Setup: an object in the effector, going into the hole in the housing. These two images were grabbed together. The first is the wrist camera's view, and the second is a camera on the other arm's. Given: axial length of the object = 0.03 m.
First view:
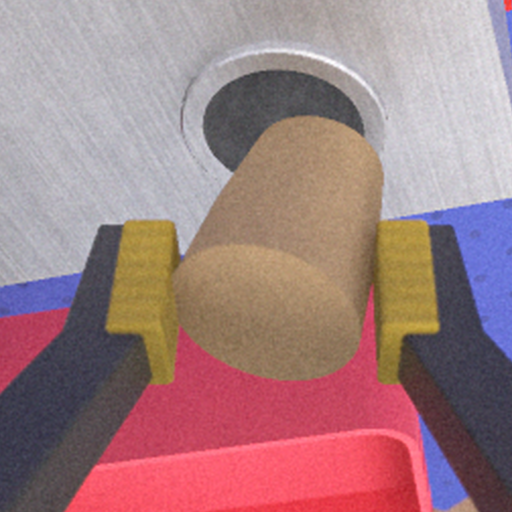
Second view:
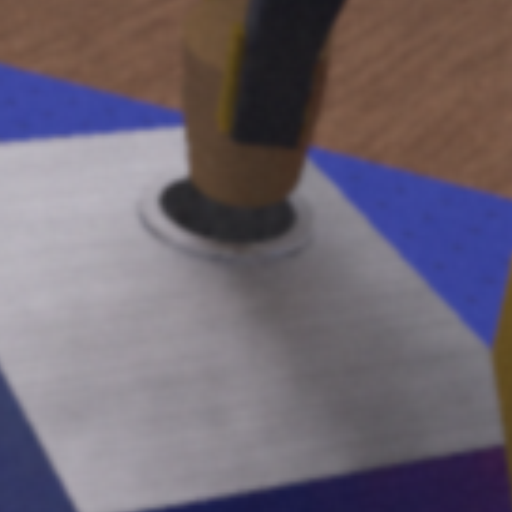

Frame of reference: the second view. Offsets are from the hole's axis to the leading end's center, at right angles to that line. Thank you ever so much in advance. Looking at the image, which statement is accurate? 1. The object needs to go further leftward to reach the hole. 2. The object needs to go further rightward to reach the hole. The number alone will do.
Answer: 1

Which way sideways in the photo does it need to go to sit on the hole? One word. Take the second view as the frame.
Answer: left

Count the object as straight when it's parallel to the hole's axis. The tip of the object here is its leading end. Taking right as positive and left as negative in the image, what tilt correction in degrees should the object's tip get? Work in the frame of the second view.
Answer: -3°

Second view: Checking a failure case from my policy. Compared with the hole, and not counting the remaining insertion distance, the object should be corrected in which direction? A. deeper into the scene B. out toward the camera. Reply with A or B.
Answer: B

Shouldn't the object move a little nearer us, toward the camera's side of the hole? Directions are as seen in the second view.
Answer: Yes

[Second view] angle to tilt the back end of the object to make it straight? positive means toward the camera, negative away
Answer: -11°
